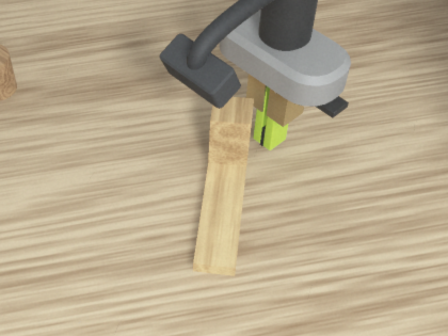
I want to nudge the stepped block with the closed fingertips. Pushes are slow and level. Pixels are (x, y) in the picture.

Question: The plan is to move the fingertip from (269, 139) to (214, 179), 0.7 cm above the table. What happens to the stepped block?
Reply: It slides, and turns counterclockwise by about 25° (seen from above).
